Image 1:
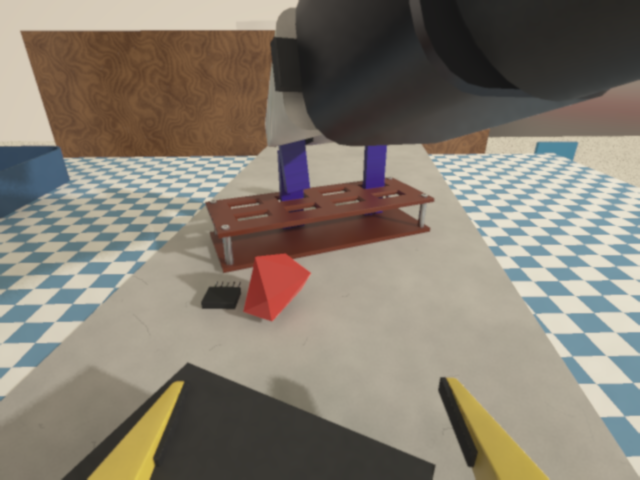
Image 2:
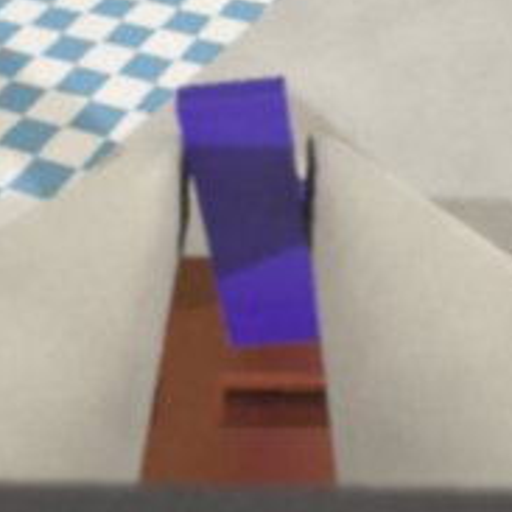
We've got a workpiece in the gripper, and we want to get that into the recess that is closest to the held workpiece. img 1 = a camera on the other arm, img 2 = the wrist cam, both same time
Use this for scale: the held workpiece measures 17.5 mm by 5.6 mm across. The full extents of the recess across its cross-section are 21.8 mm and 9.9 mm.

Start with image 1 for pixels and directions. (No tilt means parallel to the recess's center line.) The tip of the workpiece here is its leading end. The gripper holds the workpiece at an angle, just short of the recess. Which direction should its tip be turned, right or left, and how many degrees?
Left, 5 degrees

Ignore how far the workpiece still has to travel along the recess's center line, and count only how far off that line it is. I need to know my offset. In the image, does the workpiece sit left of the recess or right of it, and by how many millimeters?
Left of it, 3.0 mm

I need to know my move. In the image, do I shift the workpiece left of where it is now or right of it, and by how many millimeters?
Right of it, 3.0 mm

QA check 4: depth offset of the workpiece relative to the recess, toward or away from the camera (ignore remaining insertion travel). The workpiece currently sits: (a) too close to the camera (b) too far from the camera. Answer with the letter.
b

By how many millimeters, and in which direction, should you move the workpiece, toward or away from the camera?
7.9 mm toward the camera

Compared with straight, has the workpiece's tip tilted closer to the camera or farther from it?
Farther from the camera.

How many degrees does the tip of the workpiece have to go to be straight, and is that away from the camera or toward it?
2°, toward the camera
